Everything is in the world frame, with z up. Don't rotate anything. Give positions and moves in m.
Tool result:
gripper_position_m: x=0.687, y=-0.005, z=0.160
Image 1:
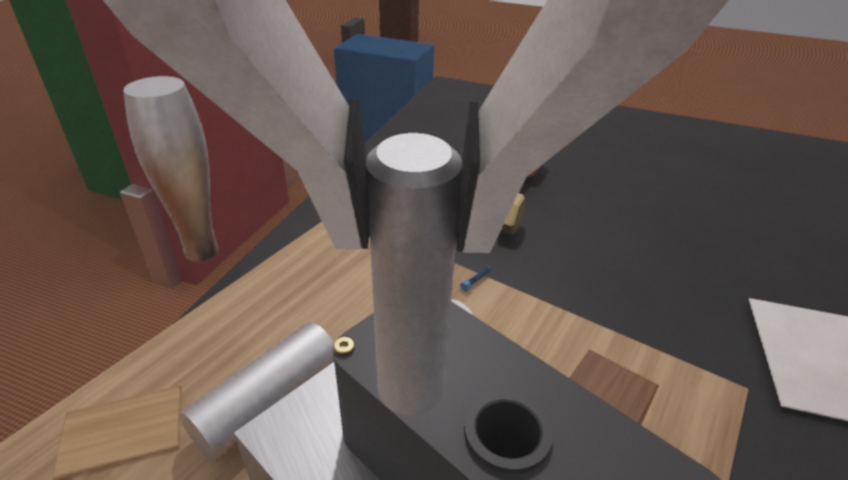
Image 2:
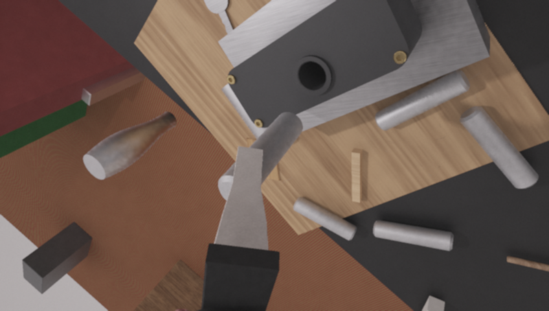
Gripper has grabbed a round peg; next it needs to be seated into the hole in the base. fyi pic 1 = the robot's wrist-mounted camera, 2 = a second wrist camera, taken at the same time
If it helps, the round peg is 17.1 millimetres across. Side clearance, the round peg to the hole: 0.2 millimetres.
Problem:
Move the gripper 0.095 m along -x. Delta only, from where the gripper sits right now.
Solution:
x=-0.095, y=0.000, z=0.000
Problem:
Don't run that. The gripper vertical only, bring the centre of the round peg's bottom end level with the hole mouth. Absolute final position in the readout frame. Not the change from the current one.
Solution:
x=0.687, y=-0.005, z=0.146
